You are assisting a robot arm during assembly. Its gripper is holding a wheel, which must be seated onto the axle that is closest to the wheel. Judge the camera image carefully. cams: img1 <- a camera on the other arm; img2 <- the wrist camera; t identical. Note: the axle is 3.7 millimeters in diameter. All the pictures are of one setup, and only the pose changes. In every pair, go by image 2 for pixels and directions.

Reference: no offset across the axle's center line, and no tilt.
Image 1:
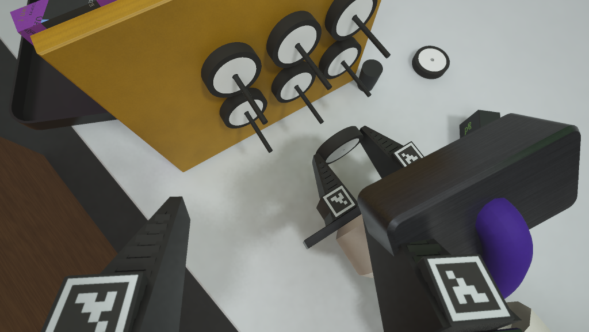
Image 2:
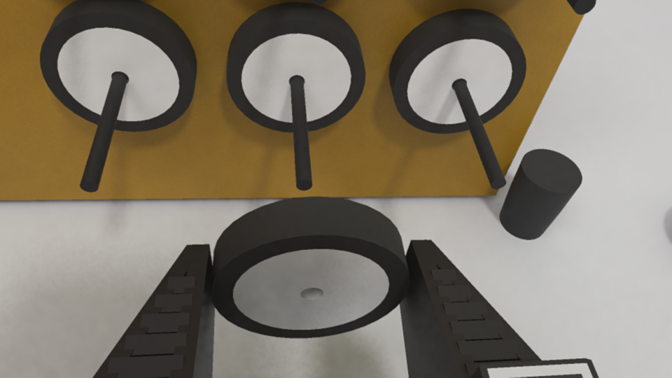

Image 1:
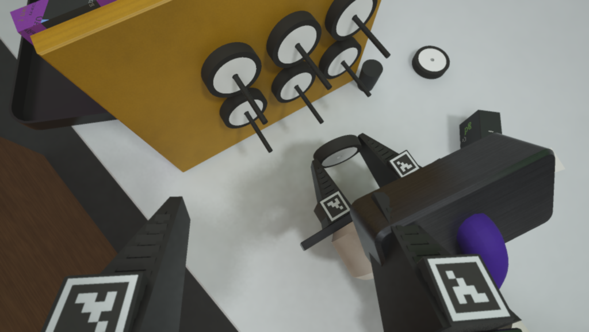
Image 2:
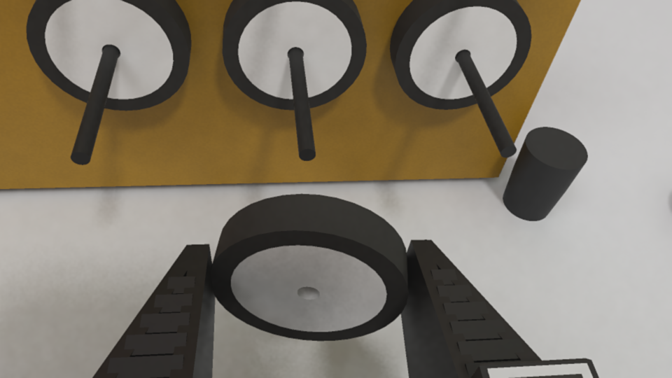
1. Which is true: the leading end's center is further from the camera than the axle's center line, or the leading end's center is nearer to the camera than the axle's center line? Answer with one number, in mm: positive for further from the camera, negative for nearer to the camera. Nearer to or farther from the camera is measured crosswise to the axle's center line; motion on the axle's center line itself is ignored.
8.8
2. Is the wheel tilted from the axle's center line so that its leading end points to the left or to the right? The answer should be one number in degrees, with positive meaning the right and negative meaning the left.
10
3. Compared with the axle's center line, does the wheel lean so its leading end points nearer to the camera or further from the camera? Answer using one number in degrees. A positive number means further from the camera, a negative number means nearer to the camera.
2
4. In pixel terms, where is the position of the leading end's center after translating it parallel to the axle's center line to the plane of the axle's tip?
(305, 182)
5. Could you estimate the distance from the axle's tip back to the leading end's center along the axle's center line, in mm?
20.3 mm

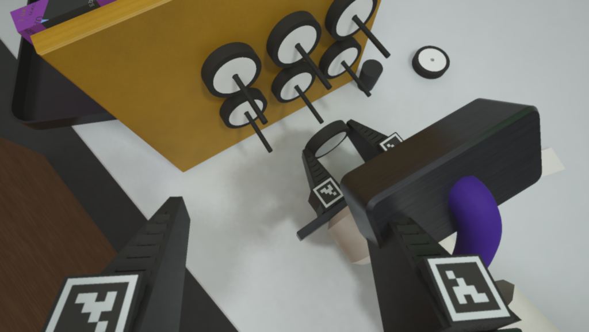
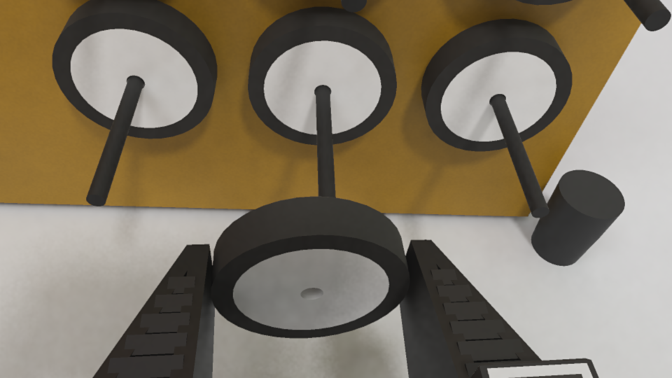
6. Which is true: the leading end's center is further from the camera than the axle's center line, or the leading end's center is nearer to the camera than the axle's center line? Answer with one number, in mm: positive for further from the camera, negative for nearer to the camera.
4.6
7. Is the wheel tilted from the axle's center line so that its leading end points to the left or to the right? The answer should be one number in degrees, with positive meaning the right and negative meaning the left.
-3
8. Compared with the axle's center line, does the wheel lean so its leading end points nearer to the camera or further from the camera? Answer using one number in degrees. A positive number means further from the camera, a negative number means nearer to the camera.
0
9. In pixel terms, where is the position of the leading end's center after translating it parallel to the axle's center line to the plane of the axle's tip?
(308, 220)
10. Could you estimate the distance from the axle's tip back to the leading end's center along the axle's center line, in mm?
8.7 mm

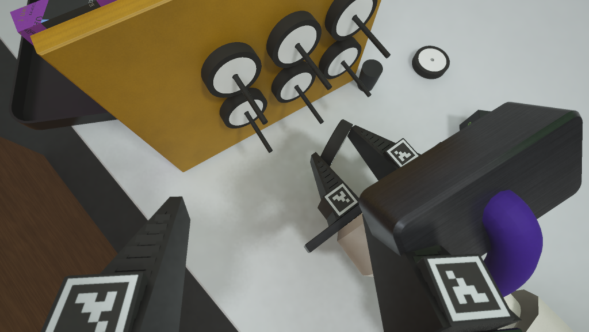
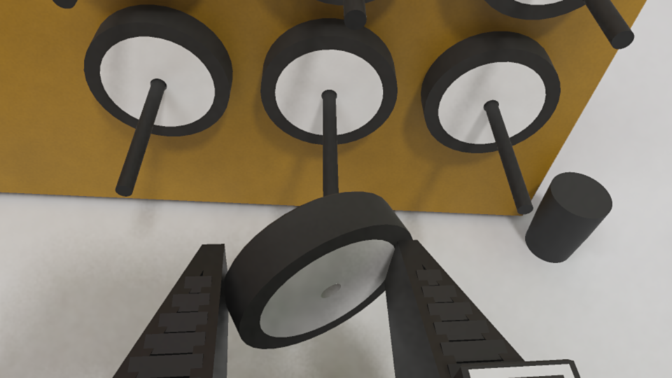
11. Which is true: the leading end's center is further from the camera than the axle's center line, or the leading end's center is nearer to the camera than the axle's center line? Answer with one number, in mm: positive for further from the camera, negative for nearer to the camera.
-3.6
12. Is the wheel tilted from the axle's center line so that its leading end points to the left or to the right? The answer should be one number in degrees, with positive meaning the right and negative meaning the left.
-28
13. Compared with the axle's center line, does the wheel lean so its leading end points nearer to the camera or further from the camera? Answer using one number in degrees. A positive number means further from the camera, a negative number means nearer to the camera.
-4
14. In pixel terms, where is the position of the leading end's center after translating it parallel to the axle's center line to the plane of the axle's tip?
(310, 190)
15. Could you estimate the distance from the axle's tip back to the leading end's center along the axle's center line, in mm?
17.6 mm

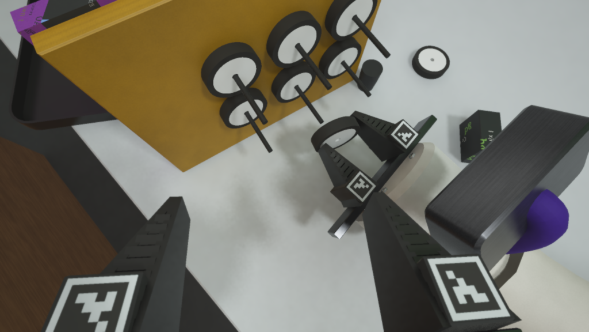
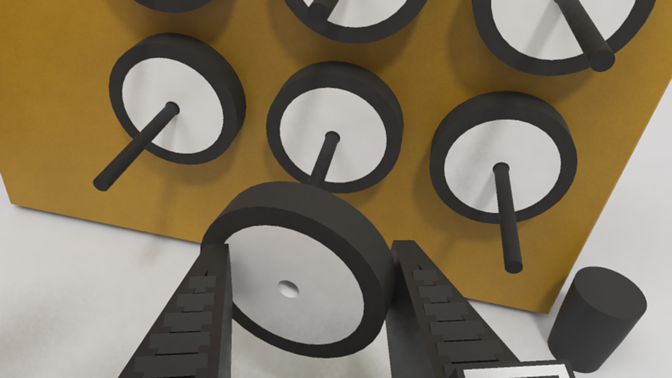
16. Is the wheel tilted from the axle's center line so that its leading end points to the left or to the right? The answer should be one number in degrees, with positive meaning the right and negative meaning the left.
9
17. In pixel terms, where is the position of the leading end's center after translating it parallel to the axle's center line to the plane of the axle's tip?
(316, 228)
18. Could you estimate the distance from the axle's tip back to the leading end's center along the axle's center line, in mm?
9.8 mm
